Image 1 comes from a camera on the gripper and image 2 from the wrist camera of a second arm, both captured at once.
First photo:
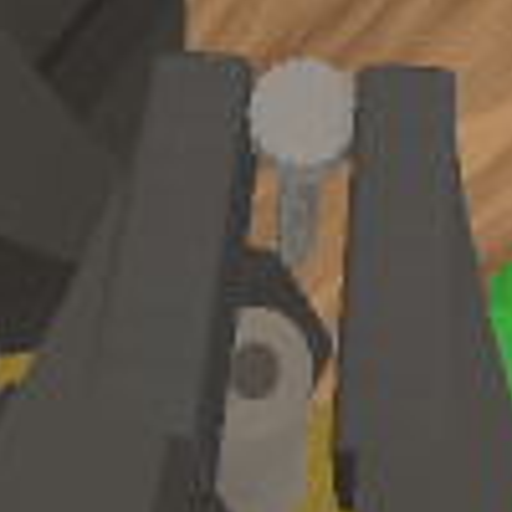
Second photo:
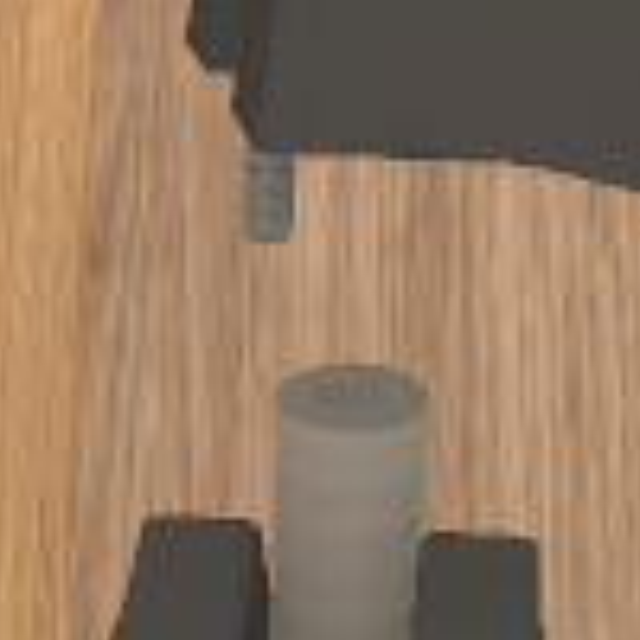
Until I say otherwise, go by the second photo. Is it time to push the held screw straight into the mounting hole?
No. Shift the held screw 7 mm right and 1 mm towards the camera. Then slide it straight in.
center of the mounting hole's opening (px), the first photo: (254, 370)
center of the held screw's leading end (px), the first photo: (294, 246)
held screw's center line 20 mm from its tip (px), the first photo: (302, 131)
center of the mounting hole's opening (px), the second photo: (352, 395)
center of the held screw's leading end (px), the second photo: (266, 237)
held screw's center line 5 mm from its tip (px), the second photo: (269, 170)
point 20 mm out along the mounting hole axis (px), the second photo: (360, 128)
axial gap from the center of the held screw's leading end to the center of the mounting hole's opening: 11 mm
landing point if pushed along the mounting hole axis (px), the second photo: (262, 387)
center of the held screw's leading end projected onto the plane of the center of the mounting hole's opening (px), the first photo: (291, 306)
